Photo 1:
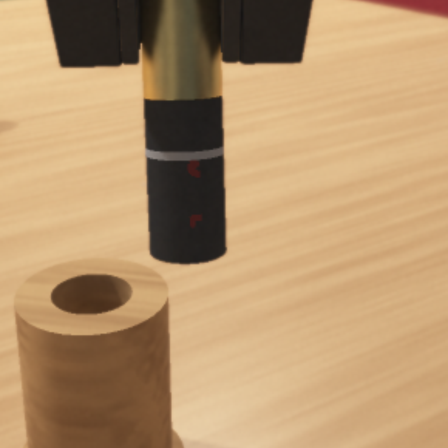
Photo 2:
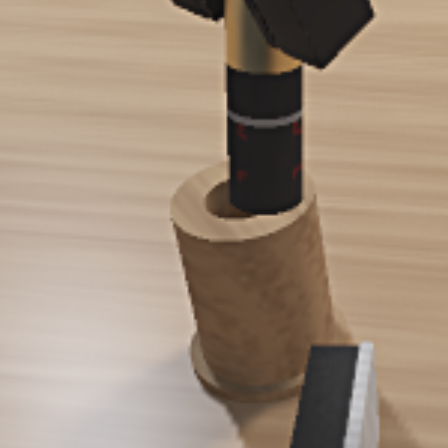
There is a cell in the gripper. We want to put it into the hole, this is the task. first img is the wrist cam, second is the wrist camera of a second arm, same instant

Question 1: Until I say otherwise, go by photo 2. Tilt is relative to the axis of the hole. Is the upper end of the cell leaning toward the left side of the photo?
No
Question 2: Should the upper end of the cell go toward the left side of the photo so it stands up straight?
Yes
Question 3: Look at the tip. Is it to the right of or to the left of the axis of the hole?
right
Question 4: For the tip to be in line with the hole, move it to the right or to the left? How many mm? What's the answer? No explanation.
3.3 mm left
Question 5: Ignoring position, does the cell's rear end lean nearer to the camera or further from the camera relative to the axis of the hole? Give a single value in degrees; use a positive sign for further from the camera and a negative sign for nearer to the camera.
7
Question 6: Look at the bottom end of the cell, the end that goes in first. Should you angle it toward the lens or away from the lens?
away
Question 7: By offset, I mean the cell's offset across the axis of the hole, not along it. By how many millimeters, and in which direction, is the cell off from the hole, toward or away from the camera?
14.9 mm toward the camera
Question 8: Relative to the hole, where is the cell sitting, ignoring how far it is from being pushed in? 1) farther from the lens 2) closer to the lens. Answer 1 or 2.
2
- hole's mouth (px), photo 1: [91, 293]
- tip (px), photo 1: [188, 254]
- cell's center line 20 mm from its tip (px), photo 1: [183, 108]
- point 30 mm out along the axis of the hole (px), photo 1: [79, 95]
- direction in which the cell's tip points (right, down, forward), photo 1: [0.04, 0.99, 0.16]
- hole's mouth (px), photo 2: [242, 196]
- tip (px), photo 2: [266, 199]
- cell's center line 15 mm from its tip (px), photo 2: [265, 103]
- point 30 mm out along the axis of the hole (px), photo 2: [211, 27]
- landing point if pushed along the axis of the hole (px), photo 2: [274, 249]
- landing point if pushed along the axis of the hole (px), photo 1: [189, 311]
